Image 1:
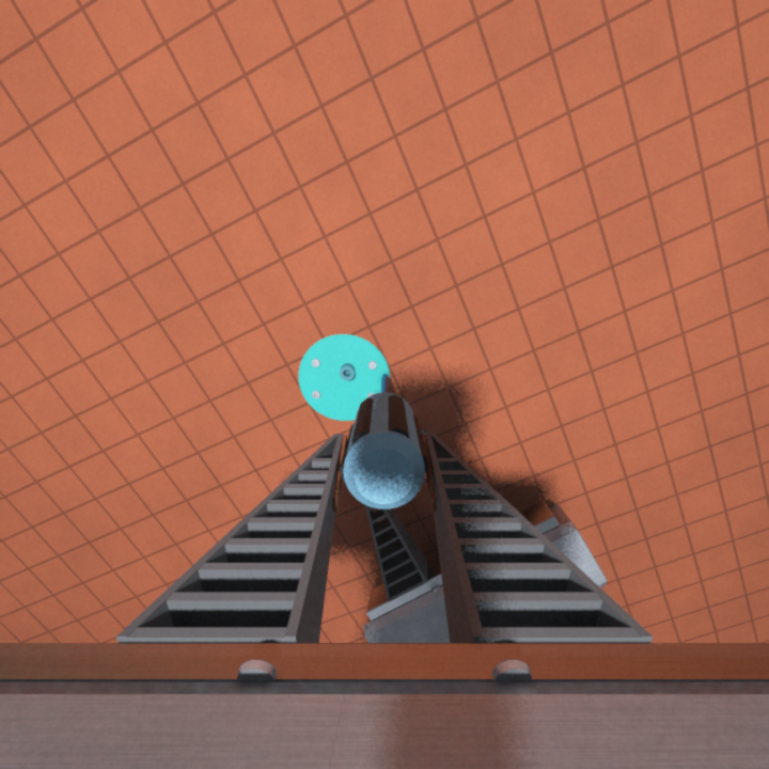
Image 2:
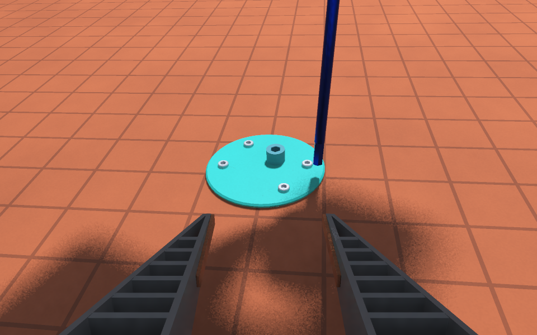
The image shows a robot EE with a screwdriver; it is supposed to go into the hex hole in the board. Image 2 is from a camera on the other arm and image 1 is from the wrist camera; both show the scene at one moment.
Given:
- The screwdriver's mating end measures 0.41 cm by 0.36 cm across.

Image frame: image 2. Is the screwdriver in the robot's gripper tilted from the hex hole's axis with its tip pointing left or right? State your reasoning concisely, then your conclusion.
Tip at (317, 163)
50 mm back along its center line: (329, 38)
If it were straight, that would be at (321, 43)
The difference has a component of 9.2 px right
At about 2.95 px/mm, that's 9.2 / 2.95 = 3.1 mm
Its back end leans asin(3.1 / 50) = 4° that way, so its tip points left
Answer: left

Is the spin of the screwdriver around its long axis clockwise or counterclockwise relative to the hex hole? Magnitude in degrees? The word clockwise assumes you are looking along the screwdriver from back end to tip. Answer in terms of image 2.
Unclear from this view: probably between 16° clockwise and 18° counterclockwise. I'd look again from closer, or from another side.

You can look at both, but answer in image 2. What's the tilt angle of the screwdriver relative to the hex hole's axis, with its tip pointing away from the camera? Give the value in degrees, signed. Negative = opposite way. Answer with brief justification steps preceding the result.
If it were straight, the screwdriver would be seen about 54° from end-on
It's seen about 61° from end-on
Its back end leans 61 - 54 = 7° farther from the camera, so its tip points closer to the camera
Answer: -7

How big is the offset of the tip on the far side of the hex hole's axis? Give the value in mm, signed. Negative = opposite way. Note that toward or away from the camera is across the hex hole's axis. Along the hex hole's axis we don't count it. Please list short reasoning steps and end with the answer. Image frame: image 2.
Image 2: tip at (317, 163), hex hole at (275, 148)
Image 1: tip at (385, 376), hex hole at (346, 373)
Let g be the gap along the axis, d the offset away from image 2's camera, and s the offset to the right in image 2
s ≈ 17.6 mm
In image 2 it looks -6.8 mm out along the axis: 0.83 g + 0.56 d - 0.03 s = -6.8
In image 1 it looks -3.5 mm out along the axis: 0.33 g - 0.68 d - 0.66 s = -3.5
Solving: g = 0.4 mm, d = -11.8 mm
Answer: -11.8

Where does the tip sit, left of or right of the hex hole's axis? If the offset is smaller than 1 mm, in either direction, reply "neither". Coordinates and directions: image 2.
right

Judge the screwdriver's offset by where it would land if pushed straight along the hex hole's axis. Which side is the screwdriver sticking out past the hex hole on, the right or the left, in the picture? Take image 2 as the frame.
right

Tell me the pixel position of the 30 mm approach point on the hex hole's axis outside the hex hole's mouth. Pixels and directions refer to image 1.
(341, 393)

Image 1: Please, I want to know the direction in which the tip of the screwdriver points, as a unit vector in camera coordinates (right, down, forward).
[0.00, -0.21, 0.98]

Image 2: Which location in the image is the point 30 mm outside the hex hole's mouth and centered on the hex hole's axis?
(272, 85)

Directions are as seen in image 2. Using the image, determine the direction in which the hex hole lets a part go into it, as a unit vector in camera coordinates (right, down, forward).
[0.04, 0.80, 0.60]

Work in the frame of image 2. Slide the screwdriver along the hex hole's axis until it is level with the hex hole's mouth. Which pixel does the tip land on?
(317, 164)

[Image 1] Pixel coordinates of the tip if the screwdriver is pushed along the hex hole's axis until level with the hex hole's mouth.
(385, 376)
